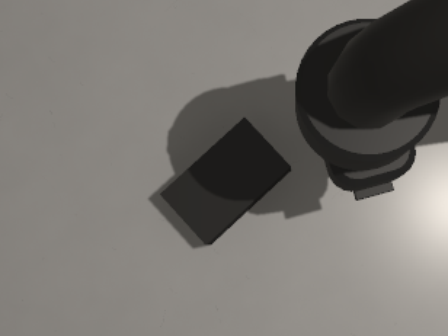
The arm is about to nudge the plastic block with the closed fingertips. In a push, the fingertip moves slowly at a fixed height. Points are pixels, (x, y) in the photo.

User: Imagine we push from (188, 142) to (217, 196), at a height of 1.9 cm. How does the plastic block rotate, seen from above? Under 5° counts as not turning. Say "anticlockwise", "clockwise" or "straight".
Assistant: anticlockwise
